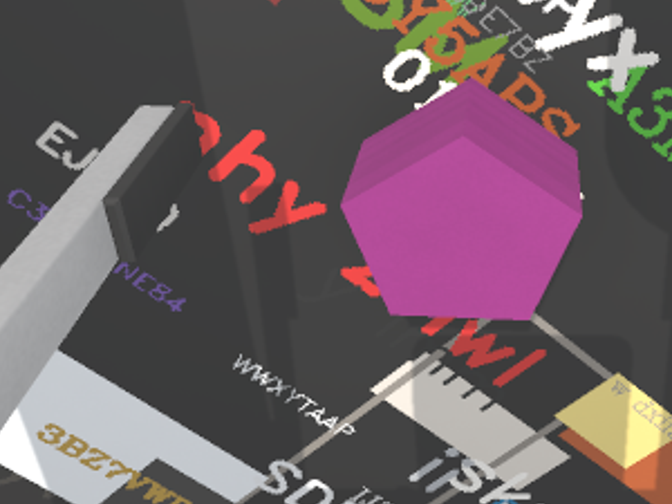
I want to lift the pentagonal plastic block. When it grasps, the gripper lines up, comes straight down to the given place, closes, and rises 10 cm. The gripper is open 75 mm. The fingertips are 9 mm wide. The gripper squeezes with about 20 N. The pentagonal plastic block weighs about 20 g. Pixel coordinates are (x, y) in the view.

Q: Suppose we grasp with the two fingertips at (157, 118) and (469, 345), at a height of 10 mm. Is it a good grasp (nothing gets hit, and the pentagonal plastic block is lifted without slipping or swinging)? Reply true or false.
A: false
